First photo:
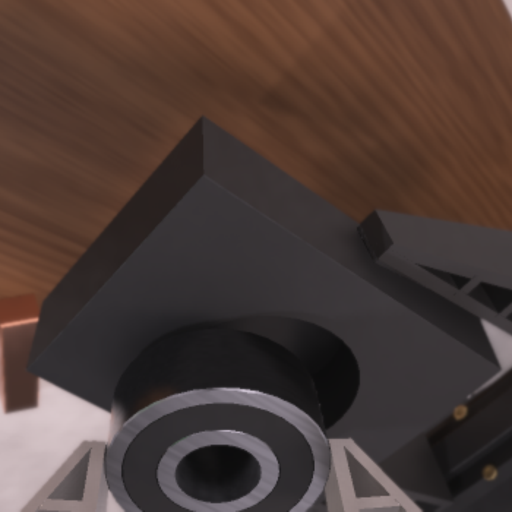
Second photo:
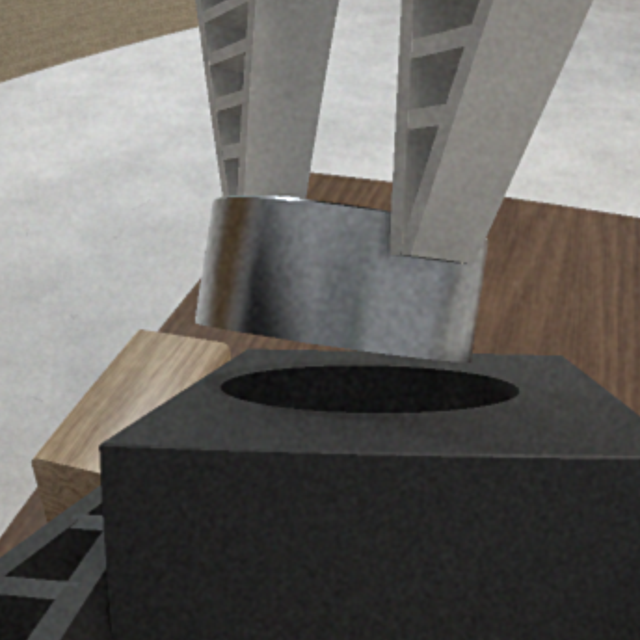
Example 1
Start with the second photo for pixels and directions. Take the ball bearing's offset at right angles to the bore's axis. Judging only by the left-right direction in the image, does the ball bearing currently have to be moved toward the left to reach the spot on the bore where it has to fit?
No
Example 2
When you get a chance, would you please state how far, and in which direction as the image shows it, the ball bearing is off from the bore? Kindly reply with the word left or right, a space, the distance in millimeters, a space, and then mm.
left 5 mm
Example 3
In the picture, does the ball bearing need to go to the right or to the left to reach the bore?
It needs to go to the right.
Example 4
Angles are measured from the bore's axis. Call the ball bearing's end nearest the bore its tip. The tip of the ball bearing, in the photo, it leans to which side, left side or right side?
left
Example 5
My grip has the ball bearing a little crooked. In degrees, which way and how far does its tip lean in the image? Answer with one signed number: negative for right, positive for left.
7°
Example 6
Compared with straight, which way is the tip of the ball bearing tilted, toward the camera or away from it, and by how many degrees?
Toward the camera, 4°
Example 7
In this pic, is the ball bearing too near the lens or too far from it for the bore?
Too far
